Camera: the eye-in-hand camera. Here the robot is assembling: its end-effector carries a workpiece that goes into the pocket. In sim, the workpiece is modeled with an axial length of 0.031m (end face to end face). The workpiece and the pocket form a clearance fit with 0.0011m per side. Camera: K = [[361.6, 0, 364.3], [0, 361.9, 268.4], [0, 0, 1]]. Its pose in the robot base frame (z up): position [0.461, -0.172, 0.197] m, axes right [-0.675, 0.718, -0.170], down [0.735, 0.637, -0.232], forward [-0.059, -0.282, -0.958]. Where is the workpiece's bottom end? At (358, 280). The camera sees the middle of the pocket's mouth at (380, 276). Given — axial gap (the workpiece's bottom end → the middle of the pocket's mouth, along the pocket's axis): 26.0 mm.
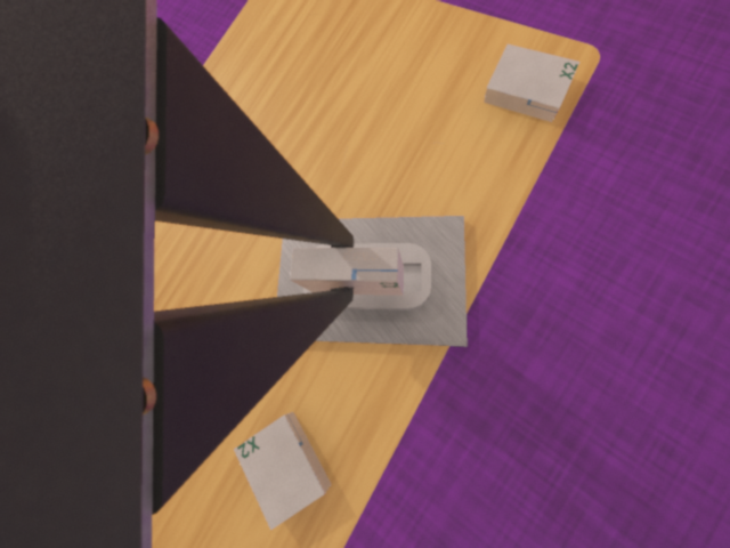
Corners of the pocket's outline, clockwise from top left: (341, 263), (421, 262), (421, 291), (339, 290)
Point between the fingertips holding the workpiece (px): (349, 268)
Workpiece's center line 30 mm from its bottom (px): (343, 264)
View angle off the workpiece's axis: 16 degrees
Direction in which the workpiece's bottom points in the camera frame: [0.17, 0.23, 0.96]
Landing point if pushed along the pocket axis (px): (367, 290)
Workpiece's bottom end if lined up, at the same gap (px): (372, 264)
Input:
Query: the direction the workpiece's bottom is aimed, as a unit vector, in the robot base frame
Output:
[0.00, 0.00, -1.00]
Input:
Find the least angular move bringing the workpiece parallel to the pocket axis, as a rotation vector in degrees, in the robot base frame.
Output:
[0, 0, 0]
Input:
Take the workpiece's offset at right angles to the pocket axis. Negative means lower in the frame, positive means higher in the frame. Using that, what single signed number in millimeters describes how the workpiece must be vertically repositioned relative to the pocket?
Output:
+7.2 mm
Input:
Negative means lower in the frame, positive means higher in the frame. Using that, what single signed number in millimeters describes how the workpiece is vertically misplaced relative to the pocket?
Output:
-7.2 mm
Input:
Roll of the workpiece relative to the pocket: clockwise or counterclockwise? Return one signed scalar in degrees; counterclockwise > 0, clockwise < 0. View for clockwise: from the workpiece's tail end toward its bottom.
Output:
-1
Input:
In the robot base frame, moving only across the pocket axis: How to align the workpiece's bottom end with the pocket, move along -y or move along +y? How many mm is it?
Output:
-y, 0.2 mm
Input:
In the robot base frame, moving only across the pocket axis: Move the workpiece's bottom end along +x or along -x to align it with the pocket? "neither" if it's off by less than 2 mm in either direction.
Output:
-x
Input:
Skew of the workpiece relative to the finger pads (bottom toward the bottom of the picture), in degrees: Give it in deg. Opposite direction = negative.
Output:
13
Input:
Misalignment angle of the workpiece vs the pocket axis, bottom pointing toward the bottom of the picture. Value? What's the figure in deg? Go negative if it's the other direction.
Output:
0
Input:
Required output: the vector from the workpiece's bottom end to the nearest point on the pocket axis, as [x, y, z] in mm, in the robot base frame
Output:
[-9.7, -0.2, 0.0]
